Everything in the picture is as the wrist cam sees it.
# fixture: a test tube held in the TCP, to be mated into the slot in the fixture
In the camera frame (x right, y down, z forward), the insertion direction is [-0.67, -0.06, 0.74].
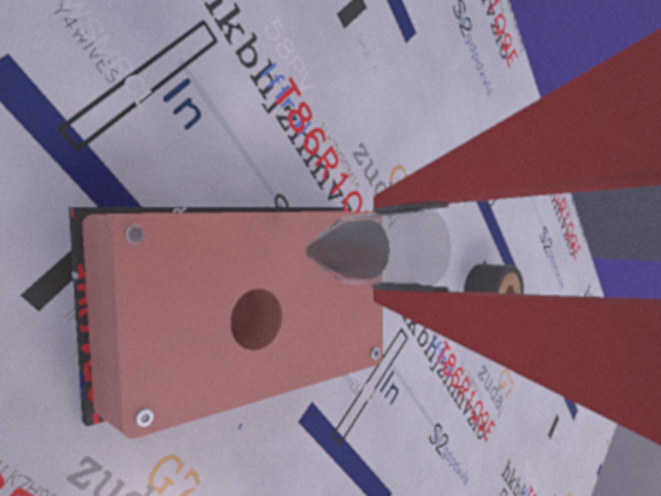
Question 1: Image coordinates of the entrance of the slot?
x=257, y=319
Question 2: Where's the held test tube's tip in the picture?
x=309, y=251
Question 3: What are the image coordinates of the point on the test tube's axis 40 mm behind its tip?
x=409, y=248
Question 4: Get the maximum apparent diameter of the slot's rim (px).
63 px
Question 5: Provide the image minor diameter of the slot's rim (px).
51 px
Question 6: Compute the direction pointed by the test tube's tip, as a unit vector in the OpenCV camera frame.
[-0.67, 0.00, 0.74]
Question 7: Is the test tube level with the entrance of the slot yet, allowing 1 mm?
No
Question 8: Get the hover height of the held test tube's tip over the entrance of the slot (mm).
12 mm
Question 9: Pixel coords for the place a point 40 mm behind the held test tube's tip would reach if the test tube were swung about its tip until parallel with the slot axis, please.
x=408, y=257
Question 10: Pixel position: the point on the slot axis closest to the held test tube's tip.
x=279, y=324
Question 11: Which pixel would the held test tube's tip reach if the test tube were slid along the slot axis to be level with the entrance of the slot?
x=286, y=249
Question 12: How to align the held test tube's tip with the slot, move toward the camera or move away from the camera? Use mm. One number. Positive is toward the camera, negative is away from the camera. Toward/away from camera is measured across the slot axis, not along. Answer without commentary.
7
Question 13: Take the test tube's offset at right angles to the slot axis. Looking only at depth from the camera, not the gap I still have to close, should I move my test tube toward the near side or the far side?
Toward the near side.
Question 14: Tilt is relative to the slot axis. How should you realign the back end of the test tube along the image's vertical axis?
Tilt it down
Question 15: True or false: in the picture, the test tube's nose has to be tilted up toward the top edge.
True
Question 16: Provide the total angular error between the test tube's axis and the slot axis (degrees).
4°
